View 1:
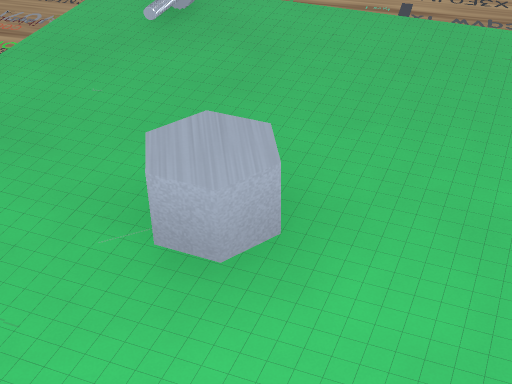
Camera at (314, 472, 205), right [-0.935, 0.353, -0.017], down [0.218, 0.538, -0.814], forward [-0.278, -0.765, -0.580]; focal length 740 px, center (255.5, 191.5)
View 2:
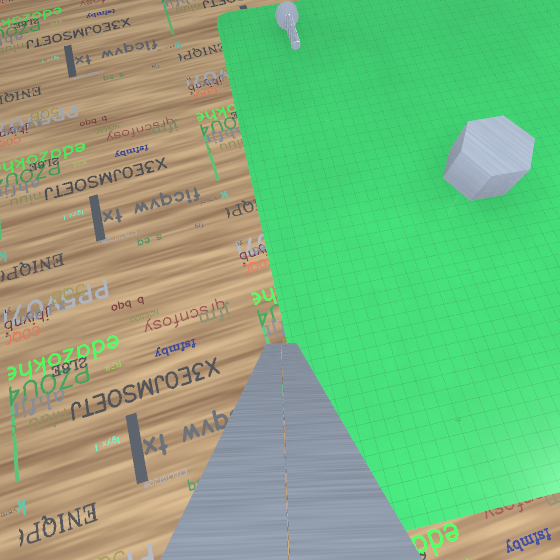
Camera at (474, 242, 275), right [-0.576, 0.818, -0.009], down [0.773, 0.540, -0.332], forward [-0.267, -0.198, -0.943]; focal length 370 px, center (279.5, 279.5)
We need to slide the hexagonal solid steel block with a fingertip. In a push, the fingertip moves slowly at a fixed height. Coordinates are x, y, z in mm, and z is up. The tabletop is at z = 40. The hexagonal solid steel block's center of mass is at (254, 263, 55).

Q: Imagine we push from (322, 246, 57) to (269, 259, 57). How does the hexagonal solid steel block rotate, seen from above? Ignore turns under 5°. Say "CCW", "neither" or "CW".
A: neither
